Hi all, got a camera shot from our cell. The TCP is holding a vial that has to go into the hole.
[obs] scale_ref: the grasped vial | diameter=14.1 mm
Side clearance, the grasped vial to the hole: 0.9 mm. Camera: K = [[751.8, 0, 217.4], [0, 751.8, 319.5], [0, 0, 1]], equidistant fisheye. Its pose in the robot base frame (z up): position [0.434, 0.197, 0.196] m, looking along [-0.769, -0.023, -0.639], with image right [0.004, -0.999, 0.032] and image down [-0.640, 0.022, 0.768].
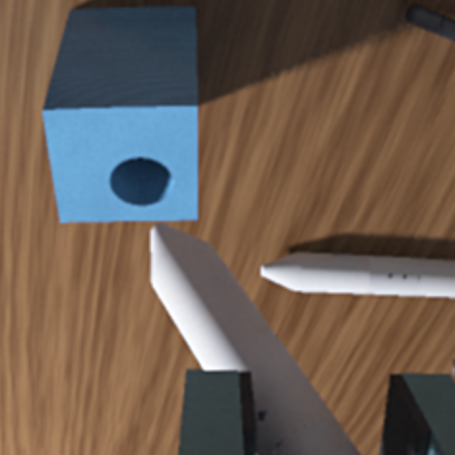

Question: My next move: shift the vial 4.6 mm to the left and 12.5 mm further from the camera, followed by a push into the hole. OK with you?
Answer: No. Swing the vial's back end 25 deg to the left and 3 deg further from the camera, pivoting on its leading end. Then make that move, and guide it straight in.
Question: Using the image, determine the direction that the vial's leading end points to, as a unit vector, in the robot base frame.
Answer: [-0.01, 0.42, -0.91]
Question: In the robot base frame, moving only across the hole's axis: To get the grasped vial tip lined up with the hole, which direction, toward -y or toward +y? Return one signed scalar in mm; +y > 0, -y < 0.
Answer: 5.8
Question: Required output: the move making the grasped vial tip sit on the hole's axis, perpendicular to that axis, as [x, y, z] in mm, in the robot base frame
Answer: [-12.0, 5.8, 0.0]
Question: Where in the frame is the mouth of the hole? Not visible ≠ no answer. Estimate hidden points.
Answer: (141, 182)
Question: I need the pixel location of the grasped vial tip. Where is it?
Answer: (159, 229)
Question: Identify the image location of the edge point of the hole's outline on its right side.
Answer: (172, 183)
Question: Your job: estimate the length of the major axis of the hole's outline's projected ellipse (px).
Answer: 64 px
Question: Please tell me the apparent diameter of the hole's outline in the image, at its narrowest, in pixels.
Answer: 48 px
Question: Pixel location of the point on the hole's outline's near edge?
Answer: (142, 157)
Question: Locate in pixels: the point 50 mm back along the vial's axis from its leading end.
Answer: (278, 409)
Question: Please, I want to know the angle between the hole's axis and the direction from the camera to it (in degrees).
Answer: 40 deg
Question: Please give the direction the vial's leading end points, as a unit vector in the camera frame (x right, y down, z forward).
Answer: [-0.45, -0.68, 0.58]
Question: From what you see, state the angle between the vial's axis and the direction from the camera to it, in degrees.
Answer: 46 deg
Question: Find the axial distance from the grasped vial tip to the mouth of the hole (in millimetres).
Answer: 30.1 mm
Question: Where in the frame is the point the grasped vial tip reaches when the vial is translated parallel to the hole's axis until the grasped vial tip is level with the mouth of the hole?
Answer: (162, 142)
